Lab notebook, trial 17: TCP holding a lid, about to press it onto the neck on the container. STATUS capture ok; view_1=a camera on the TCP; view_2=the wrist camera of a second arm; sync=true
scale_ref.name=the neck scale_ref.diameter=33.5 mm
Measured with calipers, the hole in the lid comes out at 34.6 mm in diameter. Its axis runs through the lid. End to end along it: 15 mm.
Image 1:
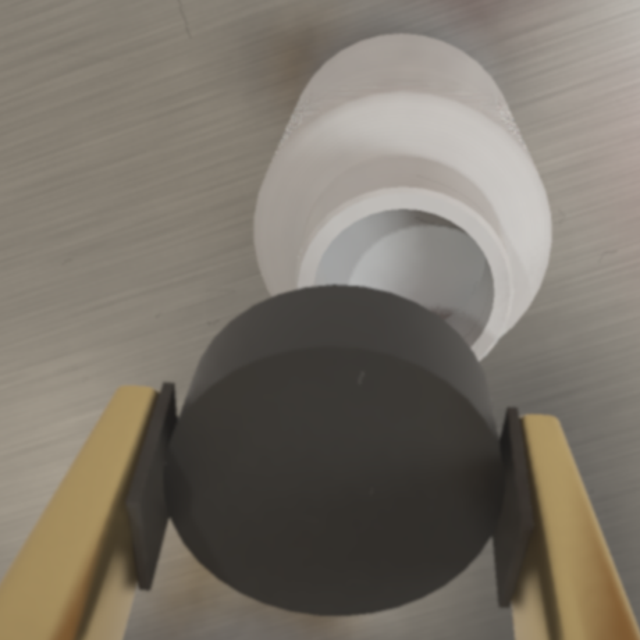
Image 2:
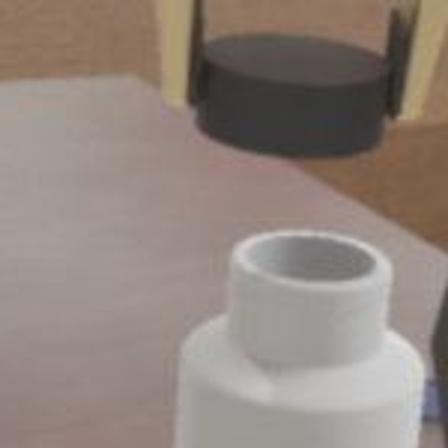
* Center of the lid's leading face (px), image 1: (342, 419)
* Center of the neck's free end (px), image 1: (404, 295)
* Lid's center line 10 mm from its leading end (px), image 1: (338, 467)
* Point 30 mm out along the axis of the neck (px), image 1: (405, 396)
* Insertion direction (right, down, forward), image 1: [-0.05, -0.47, 0.88]
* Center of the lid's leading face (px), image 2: (288, 129)
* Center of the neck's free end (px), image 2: (311, 257)
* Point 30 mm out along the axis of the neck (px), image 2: (323, 118)
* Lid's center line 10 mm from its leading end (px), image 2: (293, 81)
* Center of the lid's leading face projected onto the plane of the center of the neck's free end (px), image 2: (278, 265)
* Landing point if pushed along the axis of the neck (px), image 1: (353, 319)

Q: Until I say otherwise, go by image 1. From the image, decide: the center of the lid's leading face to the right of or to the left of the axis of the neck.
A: Left

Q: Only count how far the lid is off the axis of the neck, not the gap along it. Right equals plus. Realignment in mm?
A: 7.6 mm

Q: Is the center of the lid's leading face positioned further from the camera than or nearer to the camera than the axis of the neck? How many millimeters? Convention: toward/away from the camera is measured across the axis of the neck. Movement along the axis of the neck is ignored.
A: 4.5 mm further

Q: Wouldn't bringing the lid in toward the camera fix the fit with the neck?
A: Yes

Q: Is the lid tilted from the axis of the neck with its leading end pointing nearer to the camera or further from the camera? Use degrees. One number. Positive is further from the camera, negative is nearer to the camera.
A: -2

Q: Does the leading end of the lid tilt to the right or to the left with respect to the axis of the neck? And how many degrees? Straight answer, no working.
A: 1 degree left

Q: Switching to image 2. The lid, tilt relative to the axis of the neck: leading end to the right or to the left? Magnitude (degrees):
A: 1 degree left

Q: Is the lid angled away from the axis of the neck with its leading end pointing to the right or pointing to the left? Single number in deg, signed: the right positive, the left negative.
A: -1
